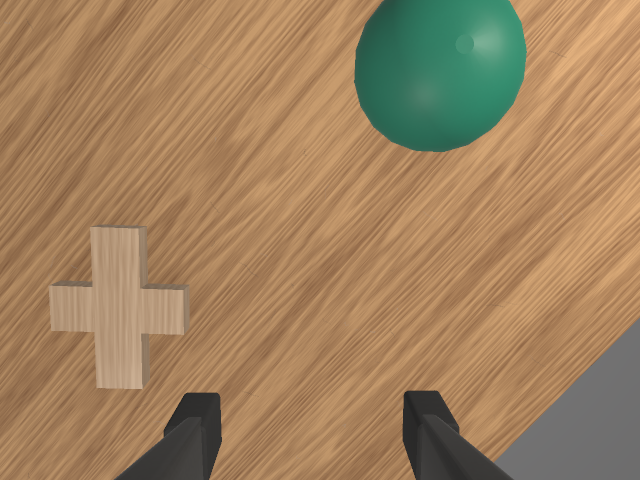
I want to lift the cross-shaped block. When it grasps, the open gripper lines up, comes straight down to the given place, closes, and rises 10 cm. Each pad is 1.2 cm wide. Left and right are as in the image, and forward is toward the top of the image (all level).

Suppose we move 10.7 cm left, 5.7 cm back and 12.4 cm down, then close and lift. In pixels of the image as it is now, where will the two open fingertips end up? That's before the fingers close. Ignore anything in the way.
(80, 390) and (165, 389)

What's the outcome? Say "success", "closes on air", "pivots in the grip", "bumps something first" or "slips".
success

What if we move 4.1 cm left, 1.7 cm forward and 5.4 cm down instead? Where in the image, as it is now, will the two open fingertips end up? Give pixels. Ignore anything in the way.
(140, 298) and (267, 297)

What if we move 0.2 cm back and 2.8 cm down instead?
(240, 377) and (386, 376)

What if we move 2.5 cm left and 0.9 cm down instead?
(140, 401) and (309, 399)
